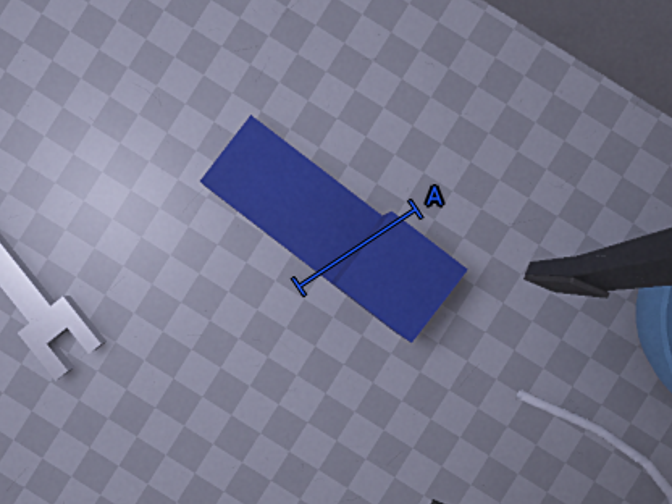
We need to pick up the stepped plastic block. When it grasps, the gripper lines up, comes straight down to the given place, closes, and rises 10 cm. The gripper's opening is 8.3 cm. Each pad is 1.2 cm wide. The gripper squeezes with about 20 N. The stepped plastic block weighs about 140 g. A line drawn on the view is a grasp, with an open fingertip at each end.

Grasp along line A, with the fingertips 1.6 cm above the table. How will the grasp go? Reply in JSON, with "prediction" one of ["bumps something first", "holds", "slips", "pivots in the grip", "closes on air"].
{"prediction": "slips"}
